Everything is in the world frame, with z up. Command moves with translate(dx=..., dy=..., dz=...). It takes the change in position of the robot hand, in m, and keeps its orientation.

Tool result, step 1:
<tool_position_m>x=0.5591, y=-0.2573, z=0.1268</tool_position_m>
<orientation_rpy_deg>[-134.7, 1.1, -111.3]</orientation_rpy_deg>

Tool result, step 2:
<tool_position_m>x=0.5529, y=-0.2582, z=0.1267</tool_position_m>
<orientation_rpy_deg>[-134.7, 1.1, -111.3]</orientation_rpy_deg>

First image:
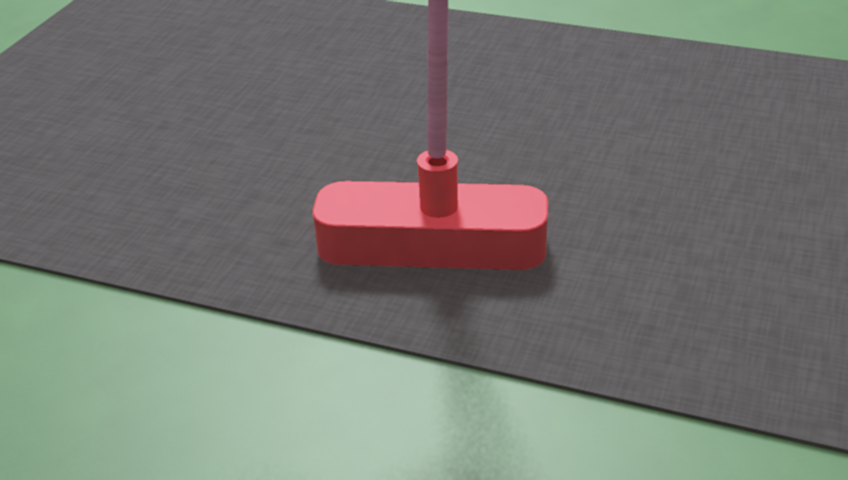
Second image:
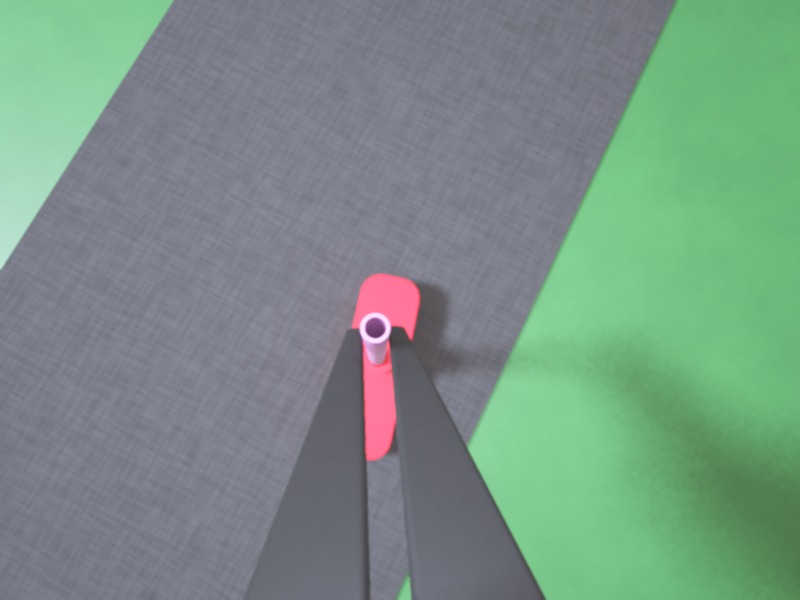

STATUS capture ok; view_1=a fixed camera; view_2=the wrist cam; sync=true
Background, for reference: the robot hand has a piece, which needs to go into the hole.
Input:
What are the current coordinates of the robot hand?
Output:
x=0.5529, y=-0.2582, z=0.1267
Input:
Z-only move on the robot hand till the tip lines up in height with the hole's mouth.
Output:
translate(dx=0.0000, dy=0.0000, dz=-0.0029)
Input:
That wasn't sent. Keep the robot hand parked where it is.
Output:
translate(dx=0.0000, dy=0.0000, dz=0.0000)
